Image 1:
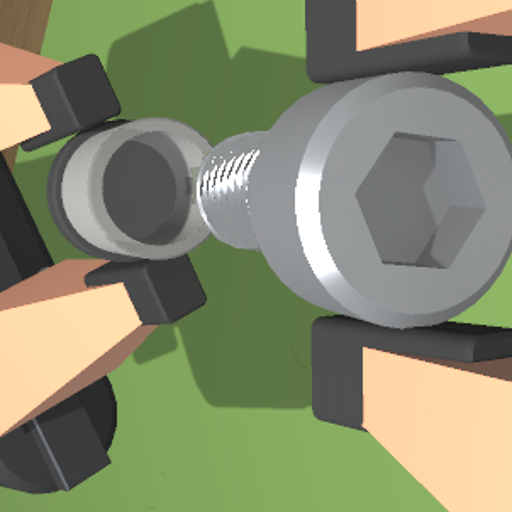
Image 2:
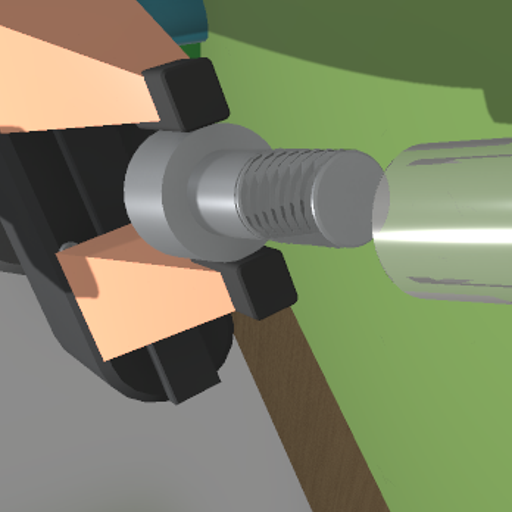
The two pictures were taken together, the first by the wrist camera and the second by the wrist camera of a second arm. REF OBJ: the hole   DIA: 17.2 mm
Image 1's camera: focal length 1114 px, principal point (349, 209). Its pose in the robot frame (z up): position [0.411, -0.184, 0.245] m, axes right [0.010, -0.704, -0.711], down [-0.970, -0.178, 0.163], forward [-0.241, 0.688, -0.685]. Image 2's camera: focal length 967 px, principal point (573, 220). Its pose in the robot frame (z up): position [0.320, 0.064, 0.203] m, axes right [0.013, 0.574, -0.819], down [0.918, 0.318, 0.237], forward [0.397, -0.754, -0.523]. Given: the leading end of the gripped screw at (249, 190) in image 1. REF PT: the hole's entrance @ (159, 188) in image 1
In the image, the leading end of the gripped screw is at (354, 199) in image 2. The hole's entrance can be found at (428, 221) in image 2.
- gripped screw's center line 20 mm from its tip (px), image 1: (307, 193)
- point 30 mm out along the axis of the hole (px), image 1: (214, 184)
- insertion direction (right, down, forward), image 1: [-0.39, 0.00, 0.92]
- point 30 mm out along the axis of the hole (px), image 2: (290, 221)
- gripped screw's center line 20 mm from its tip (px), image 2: (276, 195)
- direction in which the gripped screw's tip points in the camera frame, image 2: [0.80, 0.05, -0.60]
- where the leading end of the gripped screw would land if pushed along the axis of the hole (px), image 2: (459, 196)
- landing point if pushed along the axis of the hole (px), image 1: (205, 192)
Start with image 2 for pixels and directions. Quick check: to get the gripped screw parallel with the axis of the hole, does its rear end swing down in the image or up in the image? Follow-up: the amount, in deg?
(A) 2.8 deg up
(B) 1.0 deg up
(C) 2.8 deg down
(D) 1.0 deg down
C
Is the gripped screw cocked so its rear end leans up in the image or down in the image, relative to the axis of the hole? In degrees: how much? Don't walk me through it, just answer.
2.8 deg up
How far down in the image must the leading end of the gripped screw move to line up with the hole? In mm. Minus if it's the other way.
3.4
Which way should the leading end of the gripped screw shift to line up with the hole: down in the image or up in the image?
down
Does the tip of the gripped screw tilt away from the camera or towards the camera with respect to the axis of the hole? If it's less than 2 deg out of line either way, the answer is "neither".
neither
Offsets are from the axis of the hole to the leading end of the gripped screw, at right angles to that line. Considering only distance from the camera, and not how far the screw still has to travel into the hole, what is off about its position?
It is too far from the camera
